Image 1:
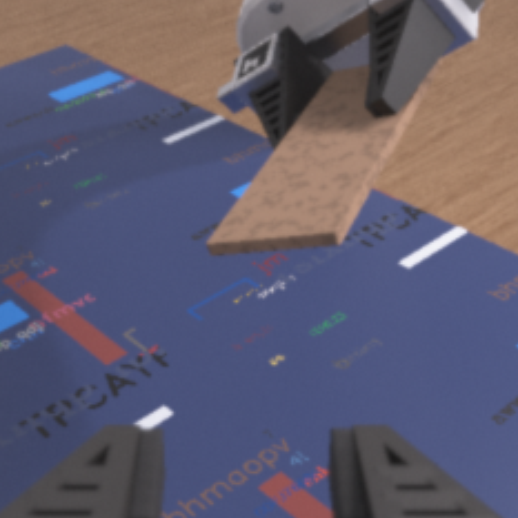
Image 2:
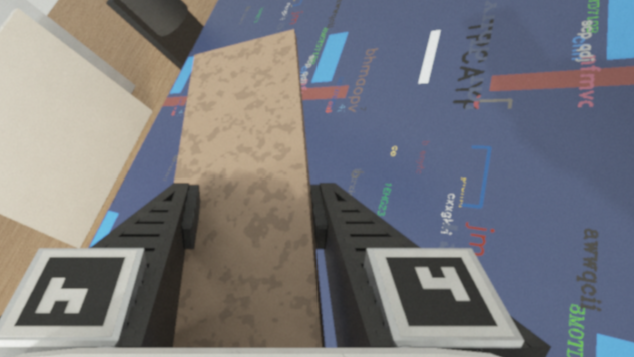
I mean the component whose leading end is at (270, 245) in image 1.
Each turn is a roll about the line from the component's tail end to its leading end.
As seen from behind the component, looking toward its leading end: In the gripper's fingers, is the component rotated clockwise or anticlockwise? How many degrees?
anticlockwise, 18 deg

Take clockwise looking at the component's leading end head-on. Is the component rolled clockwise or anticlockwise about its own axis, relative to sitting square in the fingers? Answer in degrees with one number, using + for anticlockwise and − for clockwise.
-18

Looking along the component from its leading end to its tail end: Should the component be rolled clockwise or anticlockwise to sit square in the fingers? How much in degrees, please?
anticlockwise, 18 deg

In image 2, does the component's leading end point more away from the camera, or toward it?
away
